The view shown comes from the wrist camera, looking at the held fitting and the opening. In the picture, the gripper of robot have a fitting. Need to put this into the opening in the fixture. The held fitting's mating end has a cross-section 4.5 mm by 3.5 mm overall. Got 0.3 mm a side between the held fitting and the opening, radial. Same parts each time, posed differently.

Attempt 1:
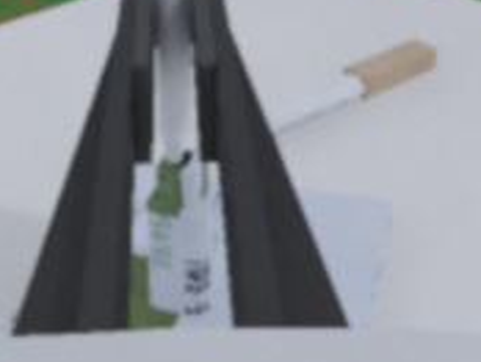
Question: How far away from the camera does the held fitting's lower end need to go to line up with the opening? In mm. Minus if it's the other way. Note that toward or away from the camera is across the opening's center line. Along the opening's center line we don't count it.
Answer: 3
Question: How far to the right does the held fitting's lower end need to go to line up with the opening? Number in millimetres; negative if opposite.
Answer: 1
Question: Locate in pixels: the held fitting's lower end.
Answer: (176, 158)
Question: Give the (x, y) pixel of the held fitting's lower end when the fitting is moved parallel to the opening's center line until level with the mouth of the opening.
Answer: (176, 168)

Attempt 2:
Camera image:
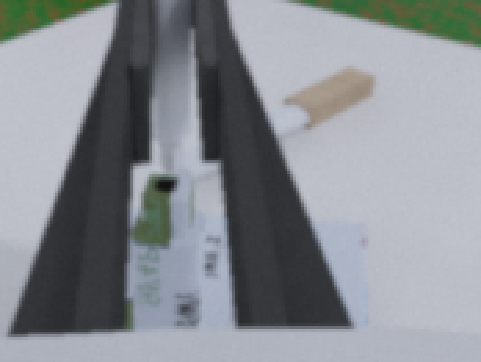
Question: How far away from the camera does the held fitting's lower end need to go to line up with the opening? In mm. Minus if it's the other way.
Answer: -4
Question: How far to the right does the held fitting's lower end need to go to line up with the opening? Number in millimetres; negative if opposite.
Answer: -1
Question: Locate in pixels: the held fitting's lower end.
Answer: (172, 169)
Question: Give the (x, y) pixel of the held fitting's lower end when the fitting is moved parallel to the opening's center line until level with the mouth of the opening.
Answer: (172, 174)

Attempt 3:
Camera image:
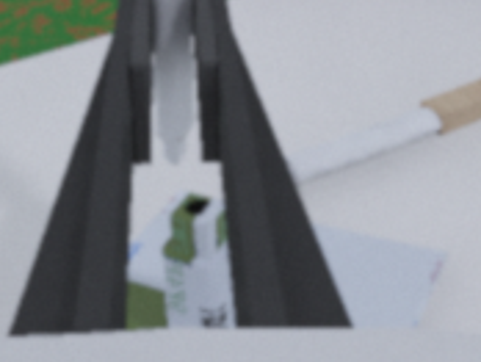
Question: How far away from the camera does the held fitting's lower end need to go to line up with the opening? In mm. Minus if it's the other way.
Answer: -4
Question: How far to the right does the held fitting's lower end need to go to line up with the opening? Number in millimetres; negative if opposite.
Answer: 3
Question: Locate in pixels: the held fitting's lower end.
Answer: (176, 160)
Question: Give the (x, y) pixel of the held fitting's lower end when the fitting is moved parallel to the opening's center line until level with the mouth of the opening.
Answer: (178, 194)

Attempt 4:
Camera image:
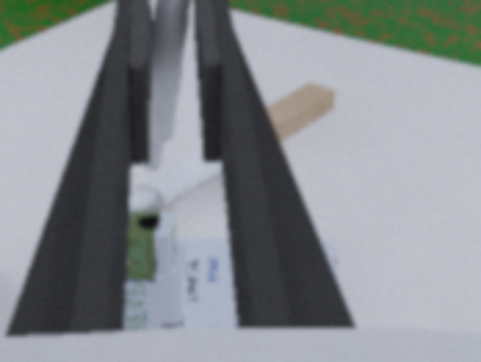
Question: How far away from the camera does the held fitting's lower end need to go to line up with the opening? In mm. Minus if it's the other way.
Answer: -2
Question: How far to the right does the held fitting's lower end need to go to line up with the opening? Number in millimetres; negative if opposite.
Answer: -1
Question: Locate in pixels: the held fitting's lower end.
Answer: (152, 166)
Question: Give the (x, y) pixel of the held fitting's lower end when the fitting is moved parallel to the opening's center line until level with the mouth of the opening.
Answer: (154, 215)

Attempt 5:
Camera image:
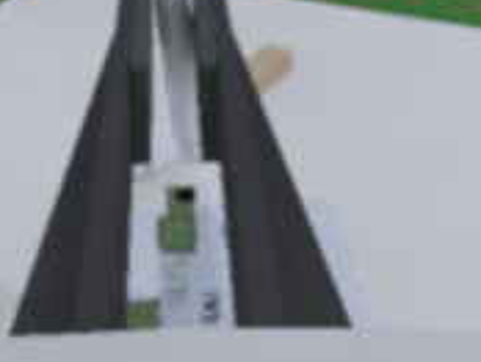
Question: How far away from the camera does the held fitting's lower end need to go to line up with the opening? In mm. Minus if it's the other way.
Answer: 0
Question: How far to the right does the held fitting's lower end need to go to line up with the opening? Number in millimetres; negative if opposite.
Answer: -1
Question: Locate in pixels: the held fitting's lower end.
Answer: (192, 160)
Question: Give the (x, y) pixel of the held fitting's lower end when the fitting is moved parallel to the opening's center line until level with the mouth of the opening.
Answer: (193, 196)

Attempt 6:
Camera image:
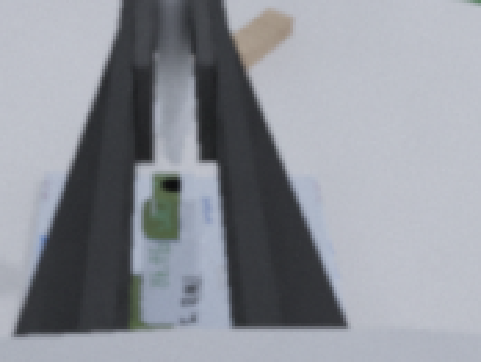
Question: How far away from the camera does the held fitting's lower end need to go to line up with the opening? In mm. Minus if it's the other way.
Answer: 4
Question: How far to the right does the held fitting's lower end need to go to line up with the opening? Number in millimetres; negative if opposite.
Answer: 0
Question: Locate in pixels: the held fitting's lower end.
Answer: (176, 160)
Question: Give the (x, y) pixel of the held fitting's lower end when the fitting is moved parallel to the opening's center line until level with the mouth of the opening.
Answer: (175, 197)

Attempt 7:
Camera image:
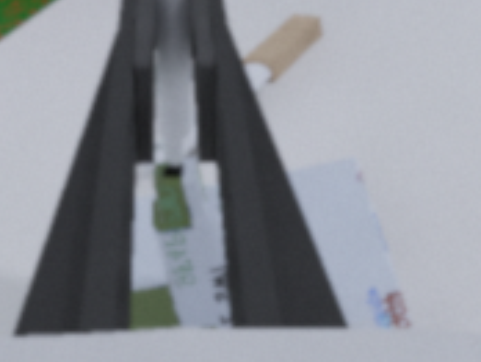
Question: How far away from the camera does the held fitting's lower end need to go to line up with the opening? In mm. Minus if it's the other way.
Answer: -1
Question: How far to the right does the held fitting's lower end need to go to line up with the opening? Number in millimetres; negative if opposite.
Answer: -1
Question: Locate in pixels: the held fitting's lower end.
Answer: (176, 160)
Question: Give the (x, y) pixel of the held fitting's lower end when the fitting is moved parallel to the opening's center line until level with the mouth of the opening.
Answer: (178, 166)

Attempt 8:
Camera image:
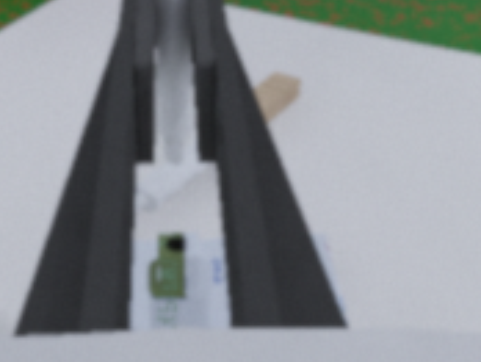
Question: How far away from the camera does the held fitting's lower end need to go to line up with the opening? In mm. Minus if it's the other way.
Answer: 0
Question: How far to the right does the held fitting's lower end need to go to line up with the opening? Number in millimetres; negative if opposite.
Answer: 0
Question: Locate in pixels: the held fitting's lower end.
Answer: (176, 160)
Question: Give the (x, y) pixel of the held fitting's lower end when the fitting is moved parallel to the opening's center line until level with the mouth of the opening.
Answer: (178, 244)
